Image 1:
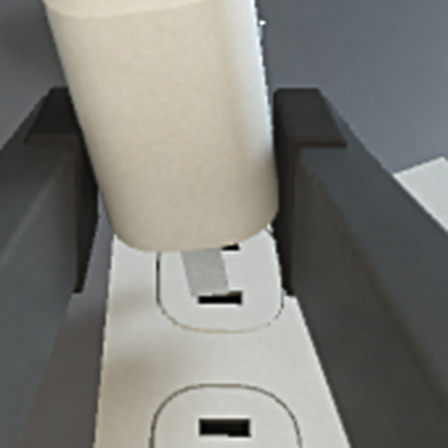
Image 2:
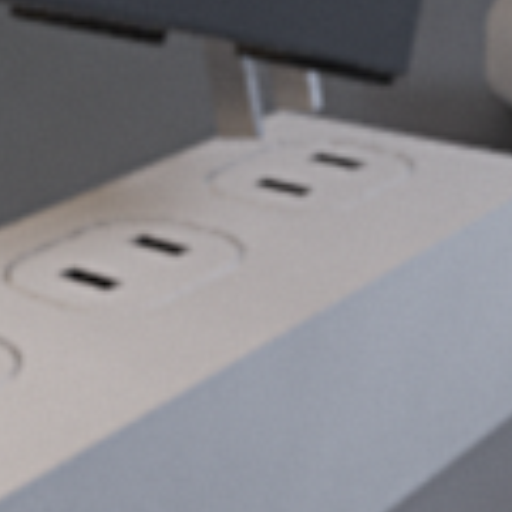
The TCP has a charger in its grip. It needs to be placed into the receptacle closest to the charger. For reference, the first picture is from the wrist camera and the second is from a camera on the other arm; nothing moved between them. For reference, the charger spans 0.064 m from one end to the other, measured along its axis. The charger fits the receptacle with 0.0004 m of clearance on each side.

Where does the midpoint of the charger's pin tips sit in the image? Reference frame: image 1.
[209, 263]
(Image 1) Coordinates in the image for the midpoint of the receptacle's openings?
[219, 270]
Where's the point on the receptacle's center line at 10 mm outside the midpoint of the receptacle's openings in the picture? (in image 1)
[220, 230]
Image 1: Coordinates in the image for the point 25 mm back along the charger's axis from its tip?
[186, 156]
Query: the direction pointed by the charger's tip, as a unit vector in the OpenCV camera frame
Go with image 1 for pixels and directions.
[0.18, 0.79, 0.59]
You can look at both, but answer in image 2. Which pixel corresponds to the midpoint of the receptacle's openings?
[310, 173]
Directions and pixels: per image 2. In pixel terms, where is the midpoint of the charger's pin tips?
[271, 125]
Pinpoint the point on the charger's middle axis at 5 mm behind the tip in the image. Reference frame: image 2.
[265, 88]
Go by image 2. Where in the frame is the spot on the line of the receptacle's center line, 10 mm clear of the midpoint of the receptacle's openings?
[310, 102]
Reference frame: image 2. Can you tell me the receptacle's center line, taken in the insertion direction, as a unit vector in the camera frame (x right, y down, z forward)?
[0.05, 0.95, 0.32]
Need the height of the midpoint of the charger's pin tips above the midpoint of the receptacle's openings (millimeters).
8
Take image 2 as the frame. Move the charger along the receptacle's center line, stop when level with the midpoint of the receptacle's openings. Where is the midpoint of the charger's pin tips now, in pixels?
[272, 182]
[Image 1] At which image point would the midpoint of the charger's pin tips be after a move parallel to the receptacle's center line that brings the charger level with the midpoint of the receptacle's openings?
[208, 295]
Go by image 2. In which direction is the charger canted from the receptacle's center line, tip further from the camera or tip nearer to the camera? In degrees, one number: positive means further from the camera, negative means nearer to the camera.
-3
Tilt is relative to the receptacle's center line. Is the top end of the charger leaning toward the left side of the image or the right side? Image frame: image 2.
Left side
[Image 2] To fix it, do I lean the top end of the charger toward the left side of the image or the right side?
Right side
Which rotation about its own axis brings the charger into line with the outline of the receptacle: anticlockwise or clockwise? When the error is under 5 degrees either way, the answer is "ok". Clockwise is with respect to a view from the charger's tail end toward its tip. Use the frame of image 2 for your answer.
ok
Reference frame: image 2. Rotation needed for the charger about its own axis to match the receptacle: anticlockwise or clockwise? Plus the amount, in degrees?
0 degrees
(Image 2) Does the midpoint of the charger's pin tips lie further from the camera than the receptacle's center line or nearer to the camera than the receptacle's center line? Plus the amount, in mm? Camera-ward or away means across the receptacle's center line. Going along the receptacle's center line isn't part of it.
4 mm nearer
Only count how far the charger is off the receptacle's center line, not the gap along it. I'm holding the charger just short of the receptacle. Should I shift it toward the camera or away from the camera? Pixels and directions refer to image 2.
I should shift it away from the camera.
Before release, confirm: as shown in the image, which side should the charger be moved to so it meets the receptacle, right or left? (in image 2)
Right
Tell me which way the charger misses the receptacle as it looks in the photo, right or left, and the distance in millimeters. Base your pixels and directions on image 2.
Left, 5 millimeters
